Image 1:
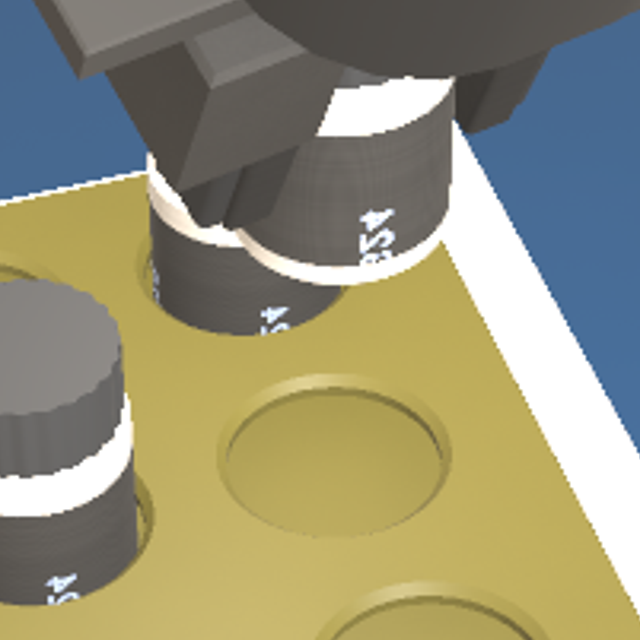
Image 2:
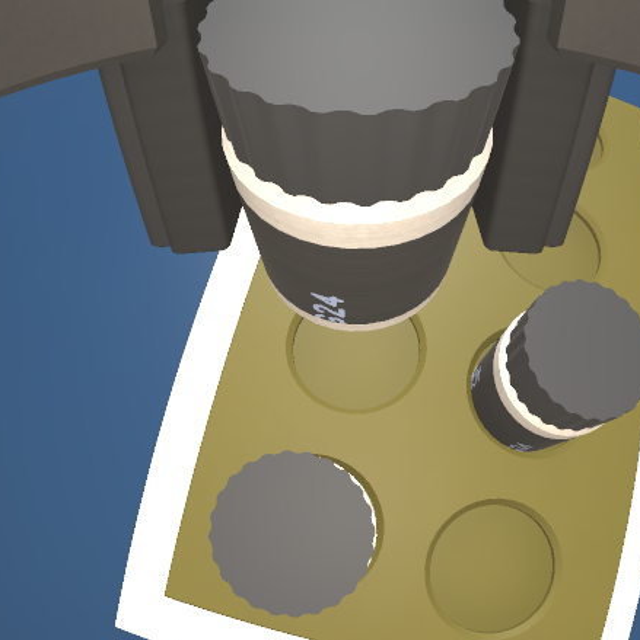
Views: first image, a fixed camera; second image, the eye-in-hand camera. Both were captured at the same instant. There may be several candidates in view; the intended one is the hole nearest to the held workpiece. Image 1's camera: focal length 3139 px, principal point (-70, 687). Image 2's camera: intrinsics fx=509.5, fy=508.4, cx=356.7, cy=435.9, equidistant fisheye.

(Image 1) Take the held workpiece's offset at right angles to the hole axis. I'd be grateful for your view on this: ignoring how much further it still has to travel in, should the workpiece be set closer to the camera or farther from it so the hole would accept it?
farther
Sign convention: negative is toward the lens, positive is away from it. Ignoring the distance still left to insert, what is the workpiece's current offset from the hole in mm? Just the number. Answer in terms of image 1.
-0.8
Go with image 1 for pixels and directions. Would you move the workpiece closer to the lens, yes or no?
No
